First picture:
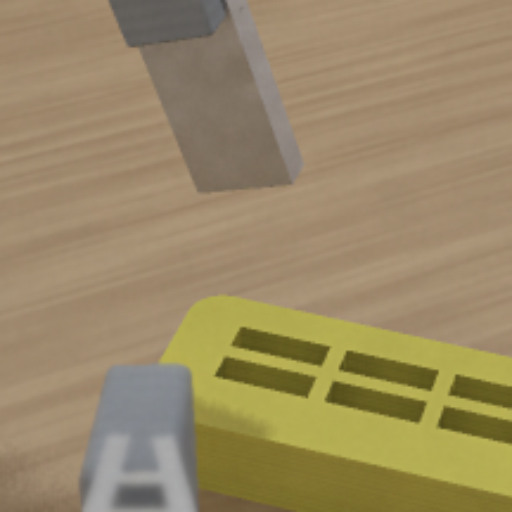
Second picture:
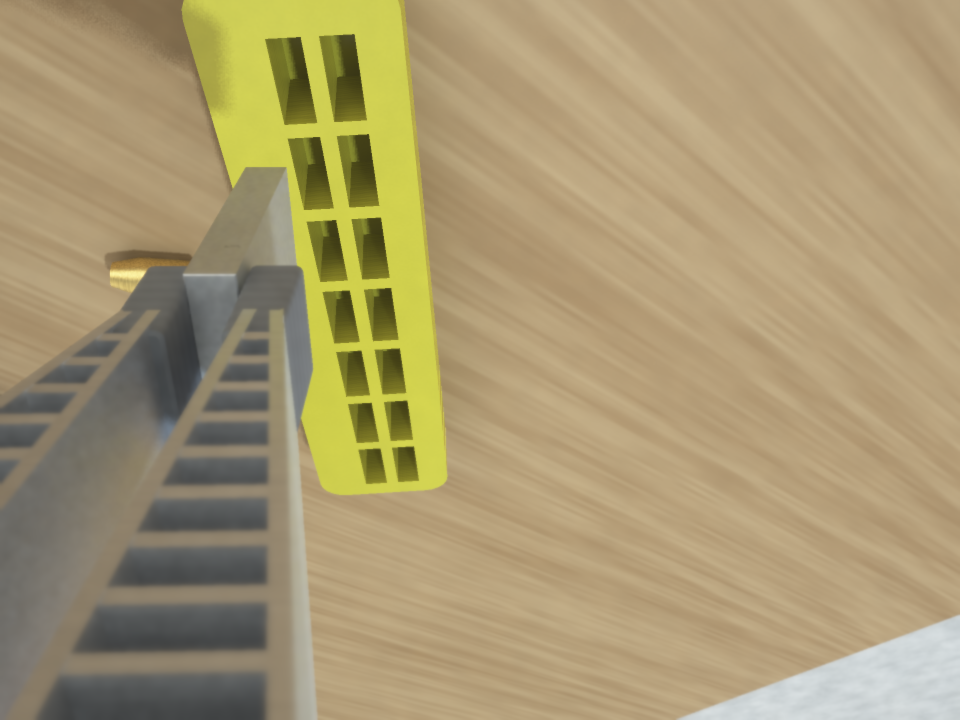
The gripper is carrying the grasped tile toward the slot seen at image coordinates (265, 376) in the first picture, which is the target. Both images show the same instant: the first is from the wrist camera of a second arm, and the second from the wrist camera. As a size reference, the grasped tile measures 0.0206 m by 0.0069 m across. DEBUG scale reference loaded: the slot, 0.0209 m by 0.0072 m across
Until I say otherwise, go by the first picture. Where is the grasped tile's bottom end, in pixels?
x=251, y=180

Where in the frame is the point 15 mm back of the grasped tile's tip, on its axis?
x=224, y=110

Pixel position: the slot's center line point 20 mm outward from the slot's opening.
x=267, y=302

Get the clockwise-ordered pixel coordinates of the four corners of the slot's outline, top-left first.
x=224, y=356, x=317, y=377, x=307, y=397, x=214, y=376

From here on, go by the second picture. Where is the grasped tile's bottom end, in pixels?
x=272, y=223

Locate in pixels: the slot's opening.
x=292, y=82

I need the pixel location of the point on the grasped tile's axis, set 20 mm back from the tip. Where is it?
x=251, y=272

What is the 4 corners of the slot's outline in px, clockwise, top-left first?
x=264, y=38, x=300, y=37, x=317, y=123, x=284, y=124

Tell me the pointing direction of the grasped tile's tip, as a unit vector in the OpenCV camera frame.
[-0.03, -0.51, 0.86]

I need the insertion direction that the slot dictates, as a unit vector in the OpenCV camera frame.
[-0.06, -0.77, 0.63]

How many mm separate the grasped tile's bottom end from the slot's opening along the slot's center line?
48.1 mm

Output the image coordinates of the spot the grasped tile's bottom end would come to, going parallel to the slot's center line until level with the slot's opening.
x=292, y=65

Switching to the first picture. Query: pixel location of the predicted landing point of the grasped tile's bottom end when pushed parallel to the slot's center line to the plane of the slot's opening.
x=249, y=370

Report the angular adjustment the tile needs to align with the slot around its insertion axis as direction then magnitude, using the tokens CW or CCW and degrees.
CCW 2

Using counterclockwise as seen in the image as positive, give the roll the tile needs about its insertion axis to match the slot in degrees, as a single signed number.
2

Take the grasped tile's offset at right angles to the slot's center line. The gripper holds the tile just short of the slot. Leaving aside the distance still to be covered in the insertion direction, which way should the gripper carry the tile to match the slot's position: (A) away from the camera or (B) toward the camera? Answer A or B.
B

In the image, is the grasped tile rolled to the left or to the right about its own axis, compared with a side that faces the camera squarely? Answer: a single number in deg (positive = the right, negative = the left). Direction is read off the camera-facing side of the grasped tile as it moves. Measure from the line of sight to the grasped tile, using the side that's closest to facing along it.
-31

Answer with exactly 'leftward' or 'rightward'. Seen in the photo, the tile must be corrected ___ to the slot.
rightward

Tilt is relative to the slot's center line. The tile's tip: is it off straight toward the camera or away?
Toward, by 5°.

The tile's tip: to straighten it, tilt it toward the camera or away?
Away, by 5°.

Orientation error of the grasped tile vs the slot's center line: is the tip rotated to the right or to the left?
Right

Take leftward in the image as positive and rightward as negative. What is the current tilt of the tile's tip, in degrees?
-20°
